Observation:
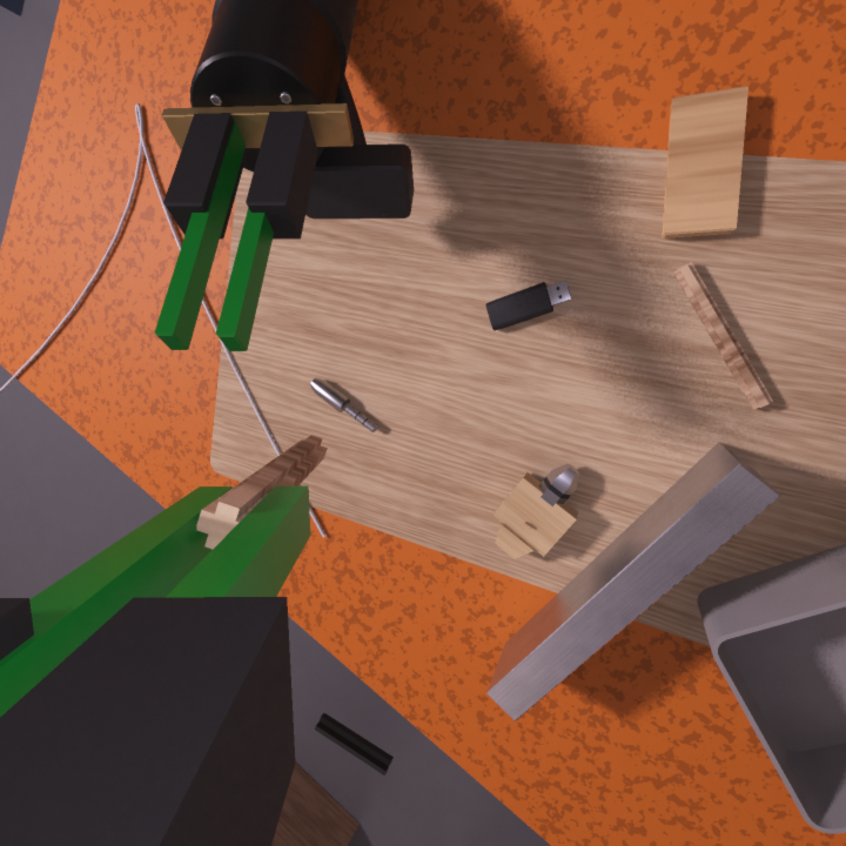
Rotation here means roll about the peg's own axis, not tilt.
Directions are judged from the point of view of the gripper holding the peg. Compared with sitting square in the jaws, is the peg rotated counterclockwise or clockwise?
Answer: Clockwise
